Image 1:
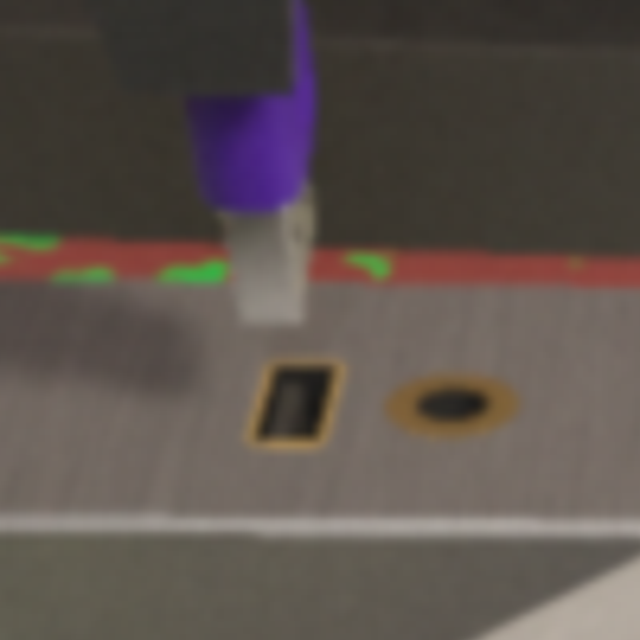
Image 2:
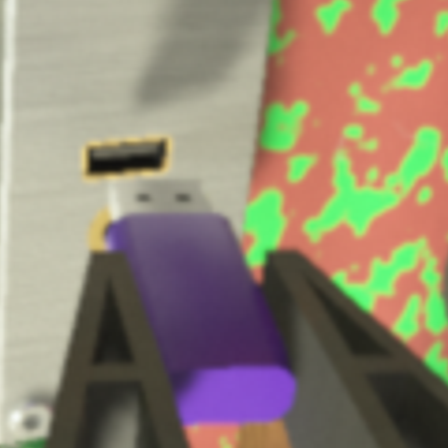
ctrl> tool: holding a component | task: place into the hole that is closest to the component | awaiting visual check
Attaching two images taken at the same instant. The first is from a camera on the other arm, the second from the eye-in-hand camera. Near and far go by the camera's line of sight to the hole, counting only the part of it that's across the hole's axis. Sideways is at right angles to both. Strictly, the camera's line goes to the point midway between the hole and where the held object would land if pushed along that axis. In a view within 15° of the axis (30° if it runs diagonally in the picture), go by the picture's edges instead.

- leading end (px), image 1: (277, 271)
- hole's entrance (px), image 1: (296, 403)
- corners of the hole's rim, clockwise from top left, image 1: (273, 364), (339, 365), (319, 443), (251, 443)
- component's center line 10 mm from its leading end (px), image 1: (261, 168)
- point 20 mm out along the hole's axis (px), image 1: (270, 166)
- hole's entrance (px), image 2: (126, 158)
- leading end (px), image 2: (154, 193)
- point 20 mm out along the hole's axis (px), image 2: (185, 222)
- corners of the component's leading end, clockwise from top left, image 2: (110, 178), (200, 178), (197, 208), (109, 209)
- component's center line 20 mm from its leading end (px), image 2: (181, 269)
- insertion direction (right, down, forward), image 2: [-0.29, -0.52, 0.80]
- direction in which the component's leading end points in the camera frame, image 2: [-0.04, -0.54, 0.84]
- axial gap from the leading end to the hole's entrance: 11.7 mm
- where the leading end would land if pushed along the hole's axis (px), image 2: (121, 157)
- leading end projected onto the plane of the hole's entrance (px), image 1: (292, 408)

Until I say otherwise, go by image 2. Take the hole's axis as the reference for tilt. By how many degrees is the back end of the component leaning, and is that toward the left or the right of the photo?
11°, toward the left.

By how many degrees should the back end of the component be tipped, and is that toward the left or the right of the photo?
11°, toward the right.
